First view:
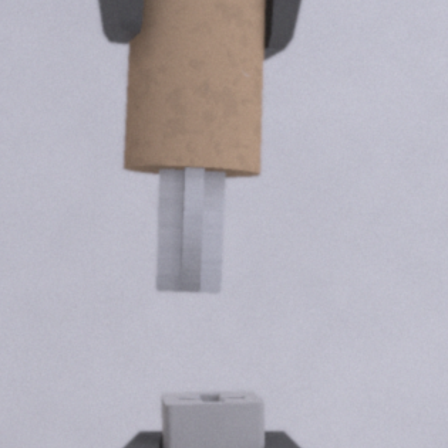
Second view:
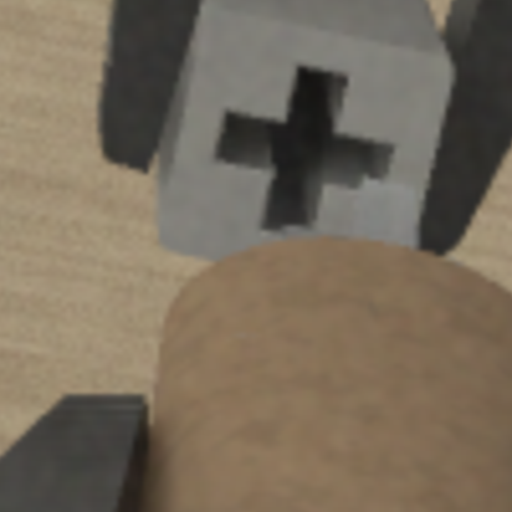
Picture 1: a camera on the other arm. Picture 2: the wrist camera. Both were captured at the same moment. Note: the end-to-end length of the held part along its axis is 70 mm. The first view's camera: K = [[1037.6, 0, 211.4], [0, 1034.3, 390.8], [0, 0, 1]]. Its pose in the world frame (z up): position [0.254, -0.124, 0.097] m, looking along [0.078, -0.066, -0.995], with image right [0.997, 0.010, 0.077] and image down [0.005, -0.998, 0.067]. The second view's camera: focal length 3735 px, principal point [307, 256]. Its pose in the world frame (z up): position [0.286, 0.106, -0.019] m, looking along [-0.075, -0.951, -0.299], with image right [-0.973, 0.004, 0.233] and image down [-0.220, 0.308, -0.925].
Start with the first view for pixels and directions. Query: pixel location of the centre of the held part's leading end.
[188, 292]
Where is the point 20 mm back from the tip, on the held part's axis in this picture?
[192, 179]
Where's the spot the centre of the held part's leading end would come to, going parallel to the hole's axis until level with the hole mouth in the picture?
[189, 396]
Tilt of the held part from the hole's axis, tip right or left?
Left
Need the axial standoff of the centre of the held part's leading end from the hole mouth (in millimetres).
19
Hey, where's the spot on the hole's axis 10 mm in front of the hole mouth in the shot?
[210, 342]
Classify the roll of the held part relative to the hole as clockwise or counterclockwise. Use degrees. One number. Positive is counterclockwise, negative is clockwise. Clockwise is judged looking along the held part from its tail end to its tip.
0
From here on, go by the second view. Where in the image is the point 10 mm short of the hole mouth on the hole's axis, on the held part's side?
[311, 191]
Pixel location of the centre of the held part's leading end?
[368, 265]
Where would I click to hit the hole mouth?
[305, 154]
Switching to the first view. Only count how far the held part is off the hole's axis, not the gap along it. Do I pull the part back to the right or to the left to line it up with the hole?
right
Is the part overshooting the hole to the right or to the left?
left
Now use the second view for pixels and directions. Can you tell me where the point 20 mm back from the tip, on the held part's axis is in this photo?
[368, 362]
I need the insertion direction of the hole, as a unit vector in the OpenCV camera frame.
[-0.04, -0.26, 0.96]
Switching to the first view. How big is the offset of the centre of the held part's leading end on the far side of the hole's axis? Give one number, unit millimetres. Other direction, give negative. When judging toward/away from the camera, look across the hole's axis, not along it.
+2
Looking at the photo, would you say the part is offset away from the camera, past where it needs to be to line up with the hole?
Yes
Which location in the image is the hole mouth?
[211, 397]
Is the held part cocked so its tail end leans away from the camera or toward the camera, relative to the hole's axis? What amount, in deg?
2° away
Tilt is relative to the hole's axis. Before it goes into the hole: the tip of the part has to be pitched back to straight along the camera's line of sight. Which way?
Away from the lens
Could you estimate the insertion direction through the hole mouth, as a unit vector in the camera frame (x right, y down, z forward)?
[0.01, 0.99, 0.12]
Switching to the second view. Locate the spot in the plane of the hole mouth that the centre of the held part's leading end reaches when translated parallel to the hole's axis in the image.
[351, 191]
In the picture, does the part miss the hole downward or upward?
It misses downward in the picture.
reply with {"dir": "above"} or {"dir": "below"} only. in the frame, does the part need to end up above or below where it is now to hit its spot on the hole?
{"dir": "above"}
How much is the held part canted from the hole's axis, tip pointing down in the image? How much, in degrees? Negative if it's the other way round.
-1
